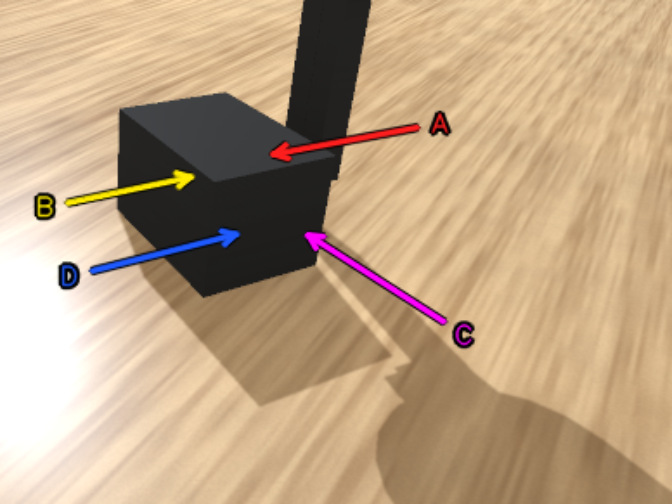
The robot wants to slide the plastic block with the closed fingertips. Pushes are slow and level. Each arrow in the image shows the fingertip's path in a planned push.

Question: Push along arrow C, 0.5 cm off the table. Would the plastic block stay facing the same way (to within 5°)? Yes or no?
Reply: Yes
